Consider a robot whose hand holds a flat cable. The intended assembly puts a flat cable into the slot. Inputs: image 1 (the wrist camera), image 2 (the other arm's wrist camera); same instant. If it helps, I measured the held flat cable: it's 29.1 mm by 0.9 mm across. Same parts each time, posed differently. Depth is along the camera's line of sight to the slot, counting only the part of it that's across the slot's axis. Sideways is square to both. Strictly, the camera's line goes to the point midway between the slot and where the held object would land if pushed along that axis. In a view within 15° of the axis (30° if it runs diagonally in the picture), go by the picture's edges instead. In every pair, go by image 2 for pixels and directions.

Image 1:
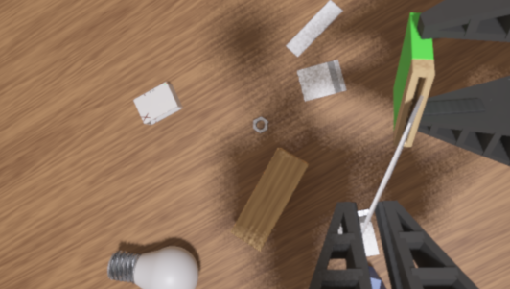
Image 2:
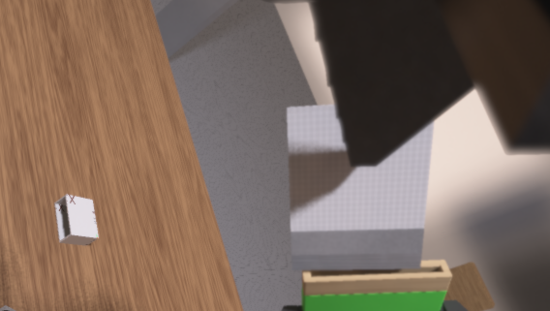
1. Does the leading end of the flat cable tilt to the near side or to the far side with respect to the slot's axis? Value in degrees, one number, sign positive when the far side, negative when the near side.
-18
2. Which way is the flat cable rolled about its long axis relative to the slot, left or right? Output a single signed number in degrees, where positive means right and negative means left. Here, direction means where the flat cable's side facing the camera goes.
-3
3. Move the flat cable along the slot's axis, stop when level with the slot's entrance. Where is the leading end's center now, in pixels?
(354,272)

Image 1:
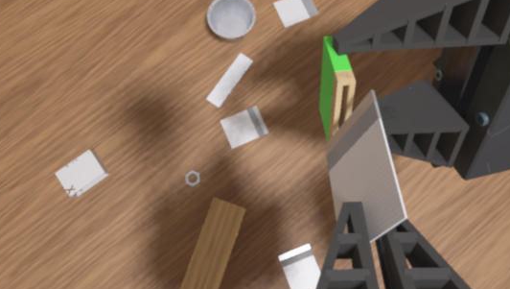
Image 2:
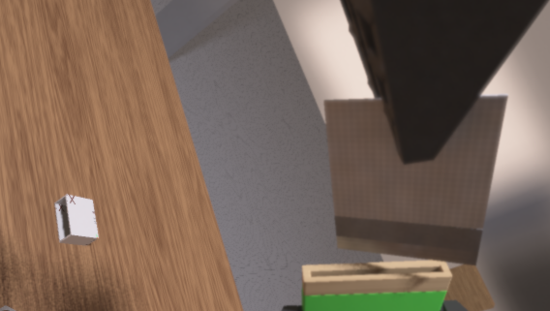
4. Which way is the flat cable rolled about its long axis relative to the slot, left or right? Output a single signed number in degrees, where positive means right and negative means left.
-22
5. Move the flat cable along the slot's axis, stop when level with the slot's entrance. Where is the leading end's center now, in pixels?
(398,270)
